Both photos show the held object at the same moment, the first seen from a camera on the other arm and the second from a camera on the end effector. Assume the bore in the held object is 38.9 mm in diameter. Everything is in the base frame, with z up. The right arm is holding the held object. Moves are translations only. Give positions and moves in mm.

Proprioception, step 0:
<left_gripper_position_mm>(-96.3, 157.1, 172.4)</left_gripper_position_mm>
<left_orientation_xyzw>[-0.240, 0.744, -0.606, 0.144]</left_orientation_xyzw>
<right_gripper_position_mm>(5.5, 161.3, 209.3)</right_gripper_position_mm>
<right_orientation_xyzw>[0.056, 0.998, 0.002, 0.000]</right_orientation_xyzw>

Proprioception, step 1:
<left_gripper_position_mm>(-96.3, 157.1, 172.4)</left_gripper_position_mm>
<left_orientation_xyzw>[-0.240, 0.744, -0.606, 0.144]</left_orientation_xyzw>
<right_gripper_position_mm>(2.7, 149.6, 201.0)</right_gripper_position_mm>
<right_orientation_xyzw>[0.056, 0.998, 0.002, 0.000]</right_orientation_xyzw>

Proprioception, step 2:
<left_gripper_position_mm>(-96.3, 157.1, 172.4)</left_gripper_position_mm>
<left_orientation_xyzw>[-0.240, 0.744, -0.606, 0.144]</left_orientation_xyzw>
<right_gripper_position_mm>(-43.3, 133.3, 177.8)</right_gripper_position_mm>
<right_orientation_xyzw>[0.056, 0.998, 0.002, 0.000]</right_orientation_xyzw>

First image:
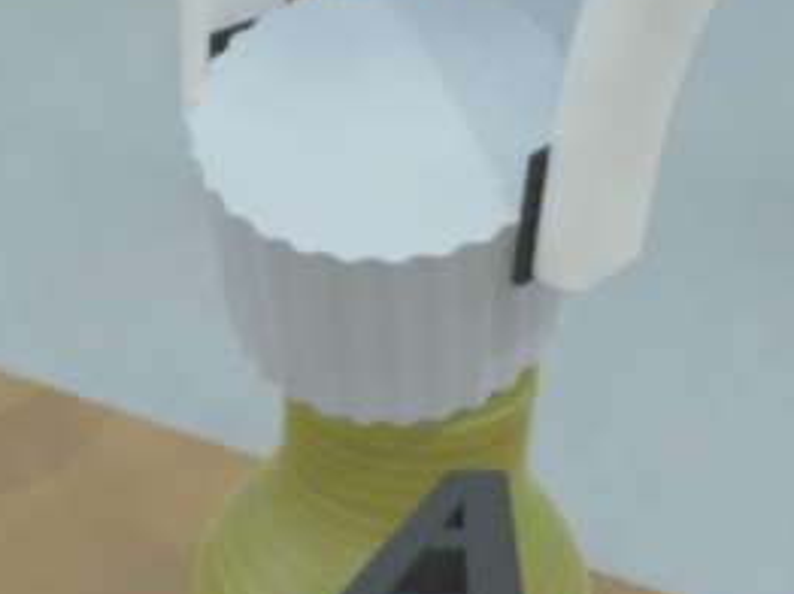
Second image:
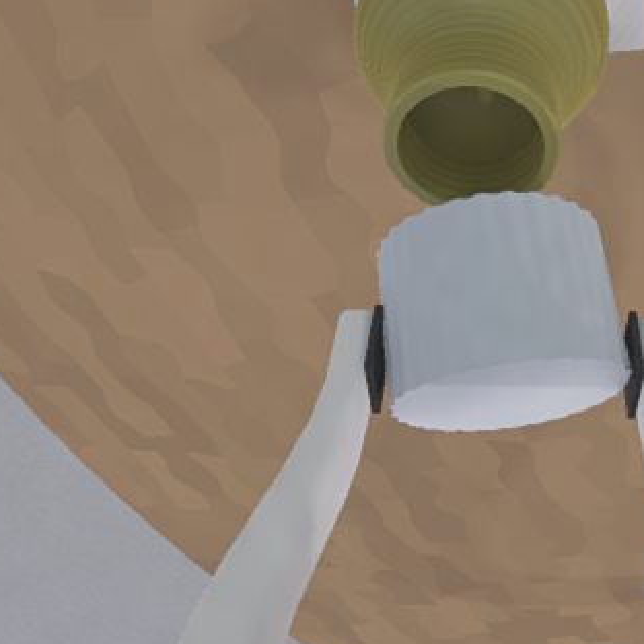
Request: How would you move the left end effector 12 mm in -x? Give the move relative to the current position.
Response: (-12.0, 0.0, 0.0)

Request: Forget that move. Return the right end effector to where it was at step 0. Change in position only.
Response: (48.8, 28.0, 31.5)
